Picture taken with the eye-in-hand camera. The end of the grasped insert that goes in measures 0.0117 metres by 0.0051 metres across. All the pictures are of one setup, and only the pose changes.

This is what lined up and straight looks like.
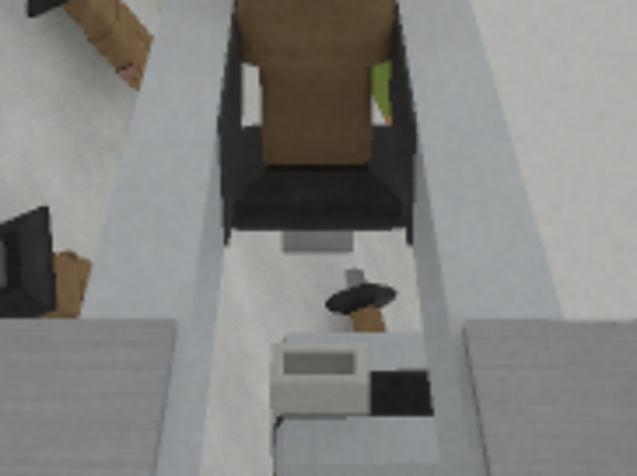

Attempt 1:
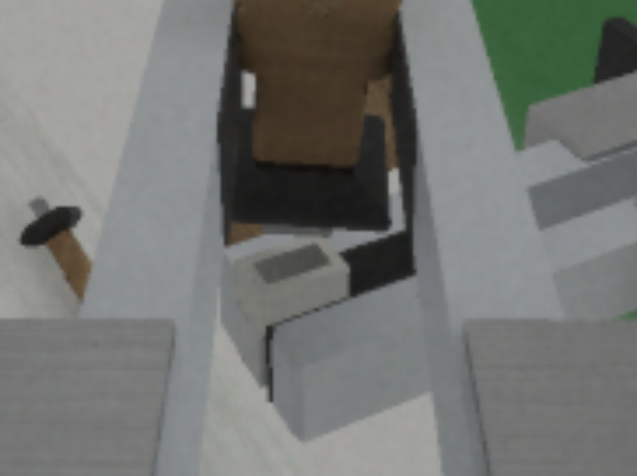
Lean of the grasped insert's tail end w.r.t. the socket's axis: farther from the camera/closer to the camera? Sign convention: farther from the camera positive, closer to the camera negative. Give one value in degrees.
-5
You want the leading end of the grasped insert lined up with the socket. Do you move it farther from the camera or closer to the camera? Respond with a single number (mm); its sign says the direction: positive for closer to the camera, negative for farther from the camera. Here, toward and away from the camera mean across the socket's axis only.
-1.3
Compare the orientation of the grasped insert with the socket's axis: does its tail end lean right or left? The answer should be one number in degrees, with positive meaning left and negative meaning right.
-3
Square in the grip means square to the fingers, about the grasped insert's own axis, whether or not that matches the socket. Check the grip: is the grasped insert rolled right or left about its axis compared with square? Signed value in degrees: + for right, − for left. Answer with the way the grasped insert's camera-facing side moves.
0
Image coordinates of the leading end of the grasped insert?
(296, 225)
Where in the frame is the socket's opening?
(292, 263)
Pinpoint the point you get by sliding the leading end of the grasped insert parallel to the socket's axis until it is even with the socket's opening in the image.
(295, 268)

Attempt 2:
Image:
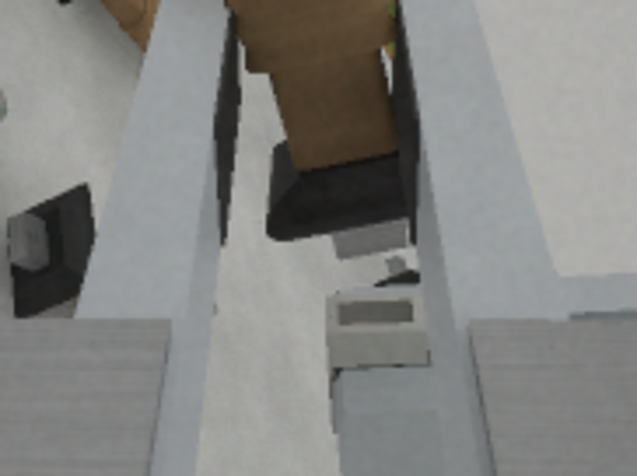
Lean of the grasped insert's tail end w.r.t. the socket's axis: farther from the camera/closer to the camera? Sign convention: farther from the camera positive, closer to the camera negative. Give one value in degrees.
+3
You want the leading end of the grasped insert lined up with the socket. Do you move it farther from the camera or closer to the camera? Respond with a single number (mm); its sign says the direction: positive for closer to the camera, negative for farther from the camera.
-2.8
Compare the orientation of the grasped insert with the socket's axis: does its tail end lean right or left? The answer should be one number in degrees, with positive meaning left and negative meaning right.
+10
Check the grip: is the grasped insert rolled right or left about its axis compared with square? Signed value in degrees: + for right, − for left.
-1
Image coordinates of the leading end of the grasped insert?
(372, 246)
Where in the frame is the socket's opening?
(375, 312)
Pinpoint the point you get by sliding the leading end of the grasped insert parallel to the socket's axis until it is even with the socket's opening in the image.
(376, 322)

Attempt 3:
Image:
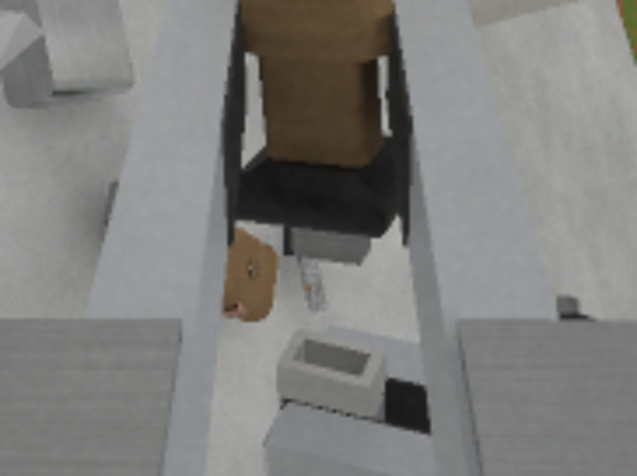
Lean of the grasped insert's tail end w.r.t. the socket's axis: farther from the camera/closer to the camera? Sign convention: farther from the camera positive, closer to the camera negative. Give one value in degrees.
+7
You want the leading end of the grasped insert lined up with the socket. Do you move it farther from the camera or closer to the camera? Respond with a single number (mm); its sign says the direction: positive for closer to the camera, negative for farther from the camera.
-6.7
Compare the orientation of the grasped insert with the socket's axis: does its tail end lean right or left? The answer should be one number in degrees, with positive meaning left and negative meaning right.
+4
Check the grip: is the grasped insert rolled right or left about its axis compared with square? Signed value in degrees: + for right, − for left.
-21
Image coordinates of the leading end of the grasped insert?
(332, 253)
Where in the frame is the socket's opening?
(331, 357)
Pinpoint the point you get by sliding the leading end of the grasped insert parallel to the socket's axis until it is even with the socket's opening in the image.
(333, 383)
